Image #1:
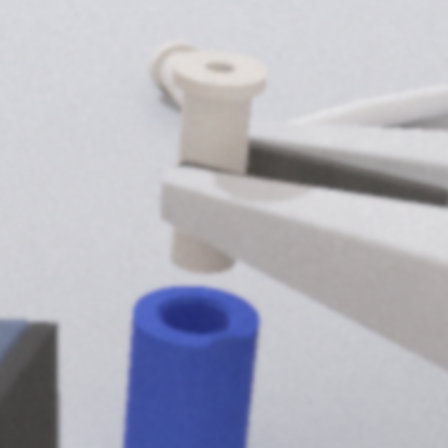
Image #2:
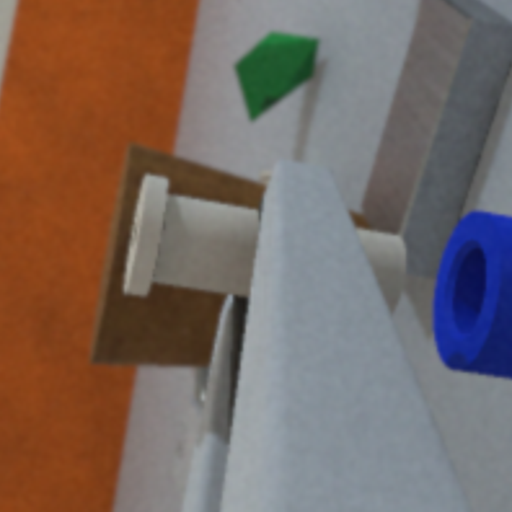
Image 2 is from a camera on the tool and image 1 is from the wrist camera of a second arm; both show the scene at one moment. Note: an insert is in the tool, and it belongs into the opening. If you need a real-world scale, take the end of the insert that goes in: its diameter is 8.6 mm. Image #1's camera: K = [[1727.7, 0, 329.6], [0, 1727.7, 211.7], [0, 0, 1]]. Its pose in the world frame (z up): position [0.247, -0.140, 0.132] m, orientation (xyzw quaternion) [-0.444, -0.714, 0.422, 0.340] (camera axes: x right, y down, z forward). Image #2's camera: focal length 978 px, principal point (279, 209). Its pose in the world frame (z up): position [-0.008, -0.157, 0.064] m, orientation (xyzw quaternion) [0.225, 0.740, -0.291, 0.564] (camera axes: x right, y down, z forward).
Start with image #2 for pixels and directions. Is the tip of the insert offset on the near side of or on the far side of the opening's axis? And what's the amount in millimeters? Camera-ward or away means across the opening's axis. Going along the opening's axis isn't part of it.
Near side, 0.2 mm

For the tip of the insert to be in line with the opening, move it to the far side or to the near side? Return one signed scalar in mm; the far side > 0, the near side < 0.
0.2
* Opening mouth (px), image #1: (196, 314)
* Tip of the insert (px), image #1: (202, 258)
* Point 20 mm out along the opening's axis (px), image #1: (209, 174)
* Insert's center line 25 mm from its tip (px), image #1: (219, 76)
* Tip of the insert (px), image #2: (390, 277)
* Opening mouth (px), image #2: (464, 289)
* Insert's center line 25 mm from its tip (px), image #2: (147, 235)
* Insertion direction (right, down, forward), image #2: [0.96, 0.18, 0.20]
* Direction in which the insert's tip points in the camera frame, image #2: [0.97, 0.18, 0.19]
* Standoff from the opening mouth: 8.1 mm
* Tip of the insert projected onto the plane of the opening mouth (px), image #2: (464, 290)
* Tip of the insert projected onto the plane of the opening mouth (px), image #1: (197, 314)

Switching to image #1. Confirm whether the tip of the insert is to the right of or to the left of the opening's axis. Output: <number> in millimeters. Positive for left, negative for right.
-0.2
